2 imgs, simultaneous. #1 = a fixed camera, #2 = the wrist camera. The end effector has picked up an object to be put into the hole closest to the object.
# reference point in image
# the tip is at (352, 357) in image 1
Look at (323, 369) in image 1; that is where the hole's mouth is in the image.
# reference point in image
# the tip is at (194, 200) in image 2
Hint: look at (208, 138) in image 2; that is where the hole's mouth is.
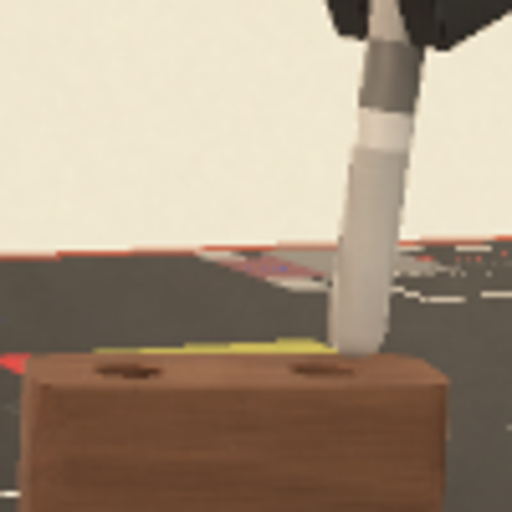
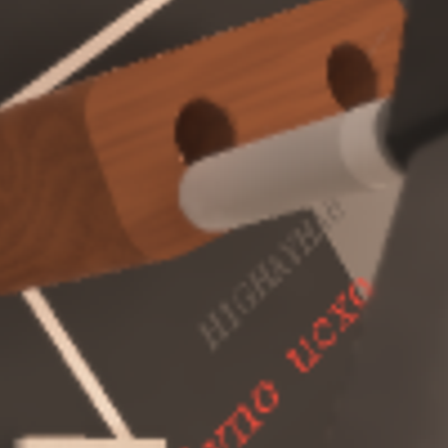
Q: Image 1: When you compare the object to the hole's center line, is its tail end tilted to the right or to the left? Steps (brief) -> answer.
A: Tip at (352, 357)
50 mm back along its center line: (396, 44)
If it were straight, that would be at (366, 40)
The difference has a component of 29.7 px to the right
At about 6.41 px/mm, that's 29.7 / 6.41 = 4.6 mm
Its tail end leans asin(4.6 / 50) = 5° that way, so its tip points to the left
Final answer: Right
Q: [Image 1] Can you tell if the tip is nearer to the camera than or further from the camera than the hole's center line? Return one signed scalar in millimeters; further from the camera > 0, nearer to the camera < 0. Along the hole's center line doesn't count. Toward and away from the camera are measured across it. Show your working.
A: Image 1: tip at (352, 357), hole at (323, 369)
Image 2: tip at (194, 200), hole at (208, 138)
Let g be the gap along the axis, d the offset away from image 1's camera, and s the offset to the right in image 1
s ≈ 4.3 mm
In image 1 it looks 2.1 mm out along the axis: 0.98 g + 0.2 d = 2.1
In image 2 it looks 7.1 mm across the axis (down is positive): 0.98 d - 0.18 s = 7.1
Solving: g = 0.5 mm, d = 8.0 mm
Final answer: 8.0
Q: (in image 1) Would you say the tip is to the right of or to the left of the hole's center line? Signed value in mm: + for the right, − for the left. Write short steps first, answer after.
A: Tip at (352, 357), hole at (323, 369)
Gap along the axis ≈ 0.5 mm
Pushed straight in, it lands at (351, 360)
Its miss has a component of 27.8 px to the right
Scale that way ≈ 6.42 px/mm
Offset = 27.8 / 6.42 = 4.3 mm
Final answer: 4.3
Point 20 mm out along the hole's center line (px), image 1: (329, 240)
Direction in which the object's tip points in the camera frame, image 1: [-0.13, 0.99, 0.08]
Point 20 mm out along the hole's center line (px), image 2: (318, 107)
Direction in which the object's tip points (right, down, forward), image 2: [-0.69, 0.19, 0.70]
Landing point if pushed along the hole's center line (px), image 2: (192, 201)
